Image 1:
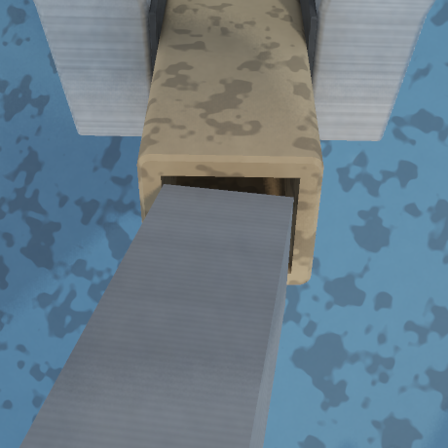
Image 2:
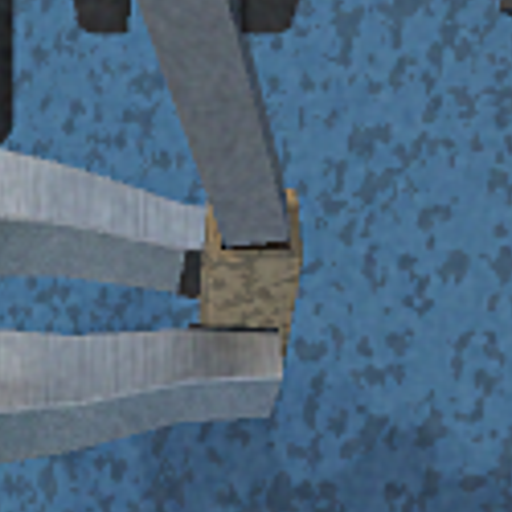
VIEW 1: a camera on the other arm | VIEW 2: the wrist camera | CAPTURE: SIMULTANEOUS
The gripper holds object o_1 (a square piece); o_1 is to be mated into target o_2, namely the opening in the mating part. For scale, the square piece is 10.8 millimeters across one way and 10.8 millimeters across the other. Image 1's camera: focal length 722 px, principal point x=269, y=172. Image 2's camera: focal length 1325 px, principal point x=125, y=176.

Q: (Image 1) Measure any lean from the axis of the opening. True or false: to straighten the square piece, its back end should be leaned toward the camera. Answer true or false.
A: false

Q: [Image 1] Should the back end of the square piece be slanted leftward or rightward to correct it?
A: It should be slanted rightward.
